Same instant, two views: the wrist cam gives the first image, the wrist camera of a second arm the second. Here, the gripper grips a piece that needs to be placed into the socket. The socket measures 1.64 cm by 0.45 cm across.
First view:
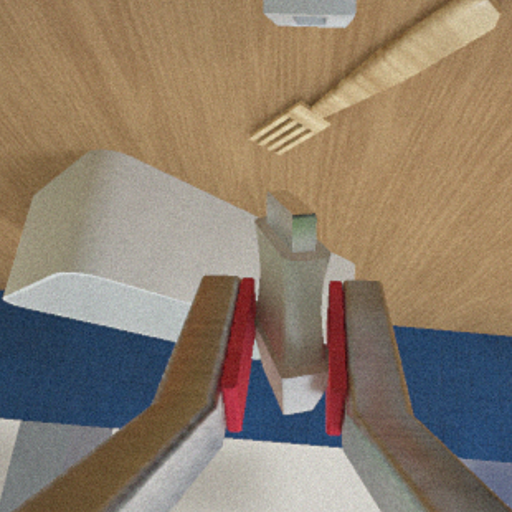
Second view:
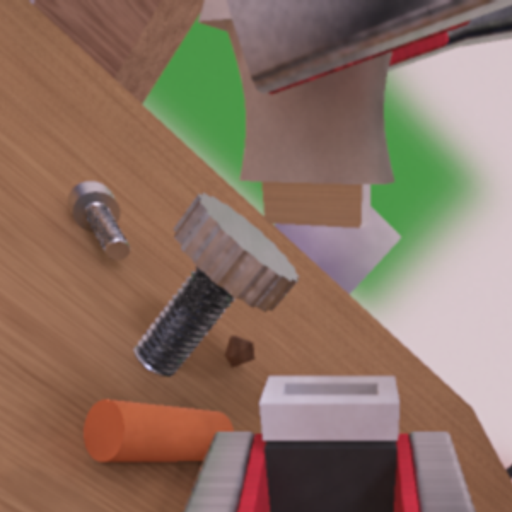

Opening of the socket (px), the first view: (310, 21)
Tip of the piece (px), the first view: (290, 201)
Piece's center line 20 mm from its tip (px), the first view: (288, 309)
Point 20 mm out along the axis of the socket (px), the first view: (306, 164)
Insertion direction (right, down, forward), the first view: [0.03, -0.92, -0.39]
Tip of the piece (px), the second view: (316, 224)
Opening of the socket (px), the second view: (330, 388)
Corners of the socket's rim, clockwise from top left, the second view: (284, 383), (377, 383), (378, 394), (281, 394)
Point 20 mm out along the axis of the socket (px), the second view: (328, 271)
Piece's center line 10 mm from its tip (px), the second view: (314, 149)
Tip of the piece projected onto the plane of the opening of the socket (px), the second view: (321, 382)
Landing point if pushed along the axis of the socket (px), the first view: (293, 21)

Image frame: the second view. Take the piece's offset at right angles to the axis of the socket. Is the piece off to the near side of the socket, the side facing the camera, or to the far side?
far

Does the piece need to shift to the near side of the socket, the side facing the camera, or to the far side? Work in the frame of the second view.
near

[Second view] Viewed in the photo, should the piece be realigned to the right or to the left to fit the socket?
Right

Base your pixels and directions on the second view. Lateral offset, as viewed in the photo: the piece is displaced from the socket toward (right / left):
Left

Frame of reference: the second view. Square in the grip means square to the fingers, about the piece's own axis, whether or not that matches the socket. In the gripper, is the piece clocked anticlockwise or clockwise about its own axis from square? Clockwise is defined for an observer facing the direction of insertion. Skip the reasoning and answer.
Clockwise

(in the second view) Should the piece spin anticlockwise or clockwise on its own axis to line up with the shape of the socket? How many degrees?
19.6° anticlockwise

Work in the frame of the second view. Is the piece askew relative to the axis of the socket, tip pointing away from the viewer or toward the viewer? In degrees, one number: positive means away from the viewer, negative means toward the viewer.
0.0
